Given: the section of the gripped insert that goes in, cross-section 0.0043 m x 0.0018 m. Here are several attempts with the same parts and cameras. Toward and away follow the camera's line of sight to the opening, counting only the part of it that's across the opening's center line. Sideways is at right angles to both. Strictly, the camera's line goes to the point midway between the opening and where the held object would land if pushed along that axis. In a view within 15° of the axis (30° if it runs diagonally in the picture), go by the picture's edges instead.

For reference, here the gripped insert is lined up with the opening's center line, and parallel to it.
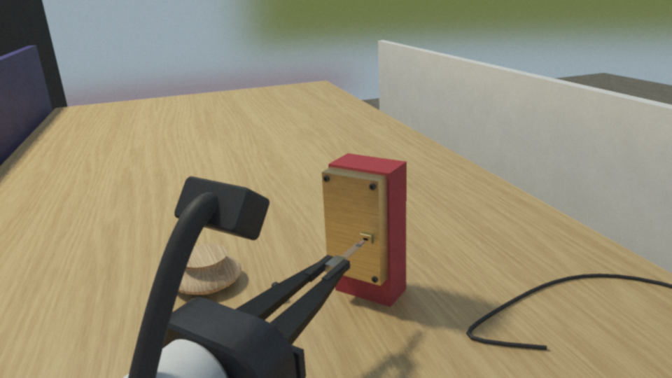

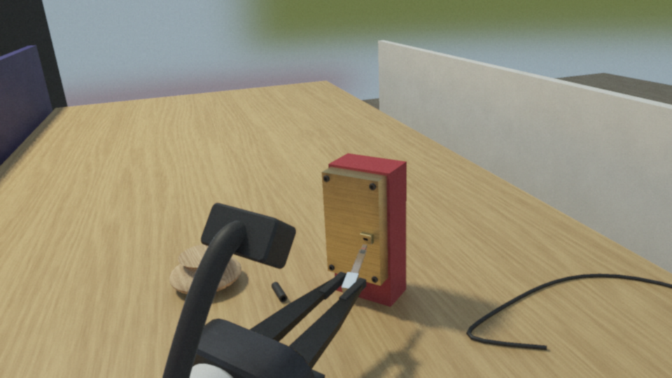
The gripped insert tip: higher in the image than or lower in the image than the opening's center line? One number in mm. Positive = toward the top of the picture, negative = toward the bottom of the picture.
-4

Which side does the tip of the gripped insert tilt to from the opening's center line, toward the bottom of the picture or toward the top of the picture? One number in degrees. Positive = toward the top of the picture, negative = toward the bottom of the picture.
20

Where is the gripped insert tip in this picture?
(365, 245)

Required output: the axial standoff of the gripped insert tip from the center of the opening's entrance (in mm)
3 mm

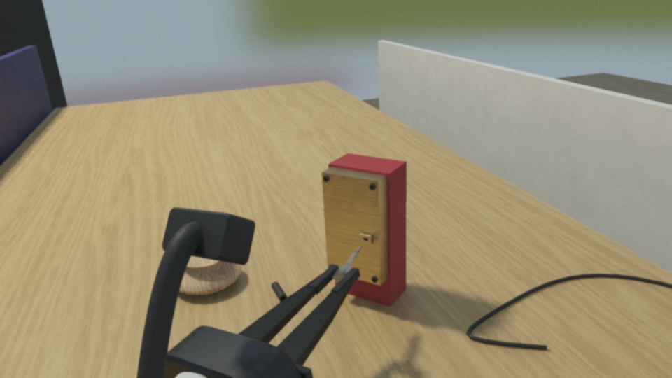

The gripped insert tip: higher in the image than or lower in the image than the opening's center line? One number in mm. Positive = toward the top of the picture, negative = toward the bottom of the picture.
-2

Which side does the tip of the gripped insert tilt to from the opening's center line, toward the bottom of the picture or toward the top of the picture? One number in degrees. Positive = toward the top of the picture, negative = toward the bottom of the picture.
9

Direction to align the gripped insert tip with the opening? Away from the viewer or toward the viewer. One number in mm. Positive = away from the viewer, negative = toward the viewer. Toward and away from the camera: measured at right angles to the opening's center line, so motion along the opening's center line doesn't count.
-2

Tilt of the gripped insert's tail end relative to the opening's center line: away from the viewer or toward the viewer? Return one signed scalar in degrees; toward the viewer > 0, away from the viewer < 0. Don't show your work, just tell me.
10

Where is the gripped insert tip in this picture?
(359, 247)

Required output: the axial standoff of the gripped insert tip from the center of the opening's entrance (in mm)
11 mm

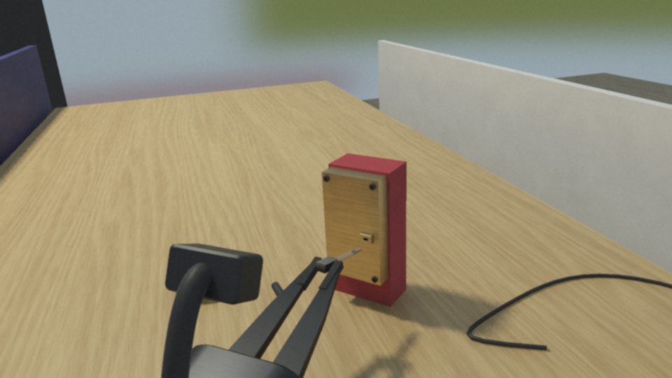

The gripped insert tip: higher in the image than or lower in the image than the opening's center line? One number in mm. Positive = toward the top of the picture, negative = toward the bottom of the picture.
-3

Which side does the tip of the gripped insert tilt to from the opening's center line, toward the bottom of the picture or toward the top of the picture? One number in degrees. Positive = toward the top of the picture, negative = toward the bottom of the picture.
-10

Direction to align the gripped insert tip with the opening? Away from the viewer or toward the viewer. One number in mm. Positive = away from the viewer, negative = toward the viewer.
-4

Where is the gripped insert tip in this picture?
(359, 249)

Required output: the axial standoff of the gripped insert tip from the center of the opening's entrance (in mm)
11 mm
